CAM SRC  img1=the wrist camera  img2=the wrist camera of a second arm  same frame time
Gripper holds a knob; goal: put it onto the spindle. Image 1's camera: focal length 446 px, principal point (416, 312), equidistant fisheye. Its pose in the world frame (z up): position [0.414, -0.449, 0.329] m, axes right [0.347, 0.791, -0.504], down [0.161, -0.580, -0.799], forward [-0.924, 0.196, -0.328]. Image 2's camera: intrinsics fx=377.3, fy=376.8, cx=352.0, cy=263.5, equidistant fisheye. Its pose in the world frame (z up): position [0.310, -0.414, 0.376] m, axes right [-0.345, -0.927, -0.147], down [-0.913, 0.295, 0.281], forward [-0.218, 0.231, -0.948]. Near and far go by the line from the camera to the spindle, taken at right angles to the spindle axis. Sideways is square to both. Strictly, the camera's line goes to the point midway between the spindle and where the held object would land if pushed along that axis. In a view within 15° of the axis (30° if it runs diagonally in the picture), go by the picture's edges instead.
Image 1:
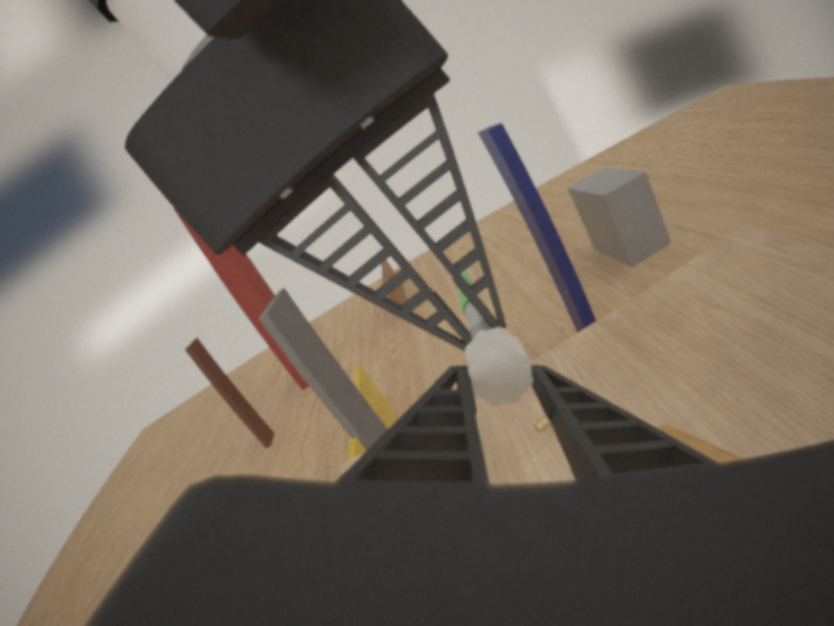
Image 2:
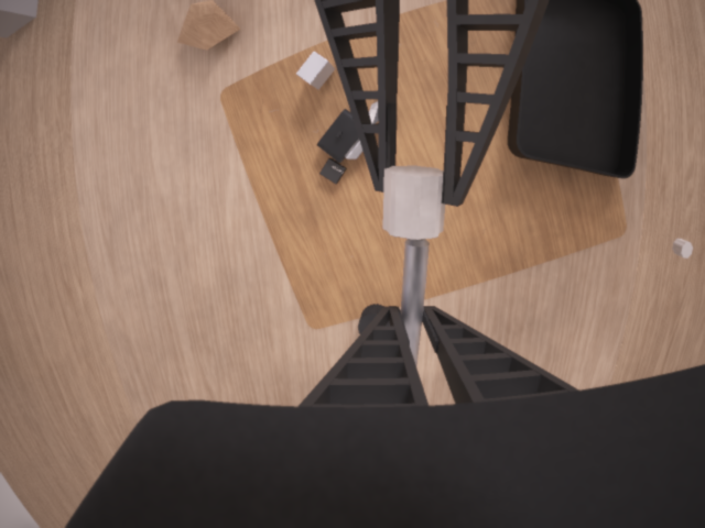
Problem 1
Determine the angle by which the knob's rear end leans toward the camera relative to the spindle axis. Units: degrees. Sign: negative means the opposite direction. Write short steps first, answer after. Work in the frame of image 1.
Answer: Leading end at (493, 354)
10 mm back along its center line: (497, 365)
If it were straight, that would be at (497, 365)
The difference has a component of 0.2 px toward the camera
At about 2.88 px/mm, that's 0.2 / 2.88 = 0.1 mm
Its rear end leans asin(0.1 / 10) = 1° that way, so its leading end points away from the camera
=> 1

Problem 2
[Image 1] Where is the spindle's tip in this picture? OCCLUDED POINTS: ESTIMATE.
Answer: (488, 355)

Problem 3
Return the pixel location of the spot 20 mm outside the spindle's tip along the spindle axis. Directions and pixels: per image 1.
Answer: (496, 377)

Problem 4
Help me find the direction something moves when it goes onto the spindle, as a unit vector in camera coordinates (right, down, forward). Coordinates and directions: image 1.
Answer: [0.03, -0.26, 0.97]

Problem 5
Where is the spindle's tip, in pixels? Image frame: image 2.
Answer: (417, 237)

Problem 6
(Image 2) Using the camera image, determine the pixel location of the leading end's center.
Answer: (412, 229)

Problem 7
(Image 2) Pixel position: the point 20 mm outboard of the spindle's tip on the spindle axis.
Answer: (420, 178)

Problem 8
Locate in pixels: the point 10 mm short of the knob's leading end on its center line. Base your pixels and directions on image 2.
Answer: (414, 200)

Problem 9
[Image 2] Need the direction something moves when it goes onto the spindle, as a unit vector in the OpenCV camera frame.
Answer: [0.00, 0.91, 0.41]

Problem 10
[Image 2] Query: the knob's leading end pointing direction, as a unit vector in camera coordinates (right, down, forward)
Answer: [0.00, 0.91, 0.41]

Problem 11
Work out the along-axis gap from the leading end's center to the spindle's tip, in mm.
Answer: 2.9

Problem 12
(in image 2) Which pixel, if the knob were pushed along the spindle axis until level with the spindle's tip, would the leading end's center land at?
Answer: (412, 237)

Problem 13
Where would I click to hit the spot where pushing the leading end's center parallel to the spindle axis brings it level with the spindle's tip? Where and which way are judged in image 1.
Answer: (492, 351)

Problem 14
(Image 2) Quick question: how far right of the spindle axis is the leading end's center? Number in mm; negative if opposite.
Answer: -1.7

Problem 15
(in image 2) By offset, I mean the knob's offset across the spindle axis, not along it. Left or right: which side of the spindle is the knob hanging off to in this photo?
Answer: left
